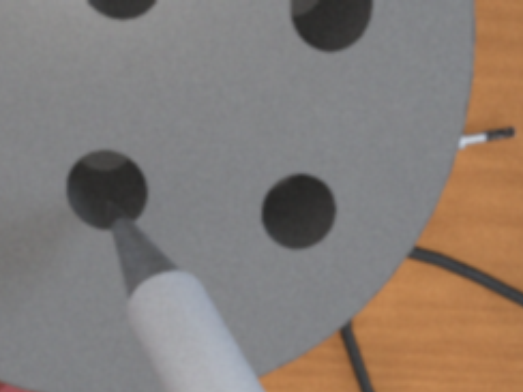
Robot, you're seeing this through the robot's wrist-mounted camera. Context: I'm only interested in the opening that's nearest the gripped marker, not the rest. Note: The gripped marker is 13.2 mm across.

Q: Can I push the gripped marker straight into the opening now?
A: No. Swing the gripped marker's tail end 15 degrees left and 20 degrees closer to the camera, pivoting on its leading end. Shift the gripped marker 1.6 mm closer to the camera. Then push it straight in.
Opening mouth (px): (107, 191)
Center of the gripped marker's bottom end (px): (109, 203)
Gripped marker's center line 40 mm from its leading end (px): (195, 357)
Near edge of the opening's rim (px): (103, 150)
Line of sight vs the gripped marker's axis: 40 degrees
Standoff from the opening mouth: 1.8 mm
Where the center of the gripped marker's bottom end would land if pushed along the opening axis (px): (109, 200)
